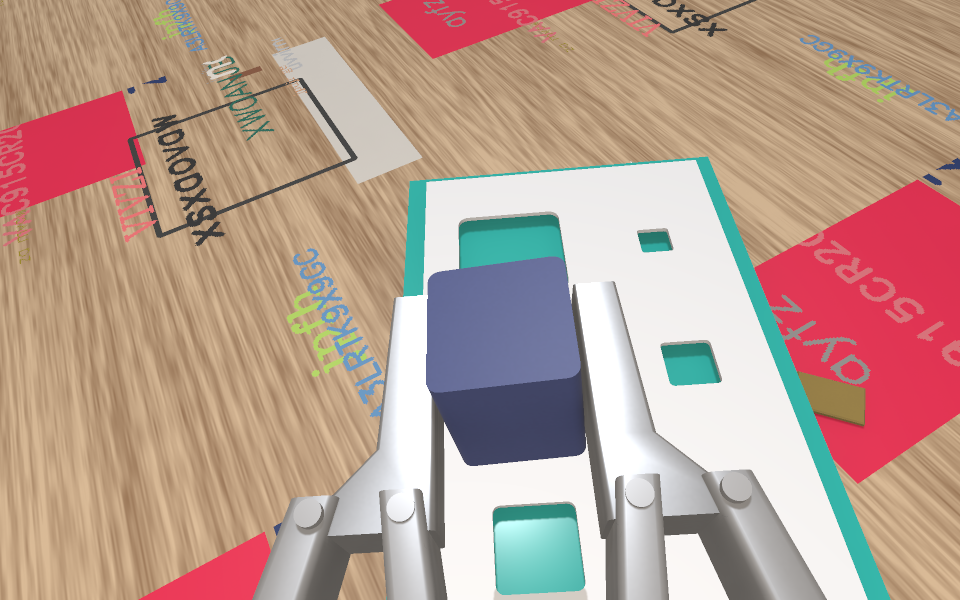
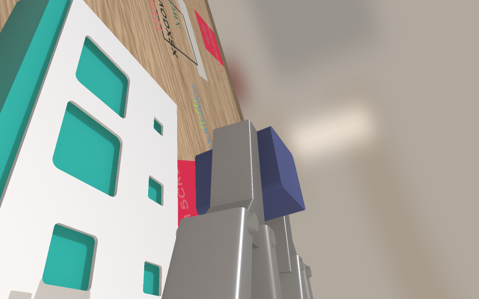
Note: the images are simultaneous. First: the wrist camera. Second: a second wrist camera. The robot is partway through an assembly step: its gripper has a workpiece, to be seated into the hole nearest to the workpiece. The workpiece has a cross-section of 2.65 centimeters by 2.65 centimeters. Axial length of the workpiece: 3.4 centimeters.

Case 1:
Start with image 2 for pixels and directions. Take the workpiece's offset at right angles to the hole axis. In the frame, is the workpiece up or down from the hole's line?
It's up from the line in the frame.

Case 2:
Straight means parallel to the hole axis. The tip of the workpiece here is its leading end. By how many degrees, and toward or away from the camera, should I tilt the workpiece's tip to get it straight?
5 degrees, toward the camera.

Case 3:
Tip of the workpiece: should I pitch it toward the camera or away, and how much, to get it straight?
Toward, 5°

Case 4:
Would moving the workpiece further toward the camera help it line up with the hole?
Yes

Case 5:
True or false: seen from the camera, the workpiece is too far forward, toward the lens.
False

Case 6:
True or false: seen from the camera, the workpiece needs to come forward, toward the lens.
True
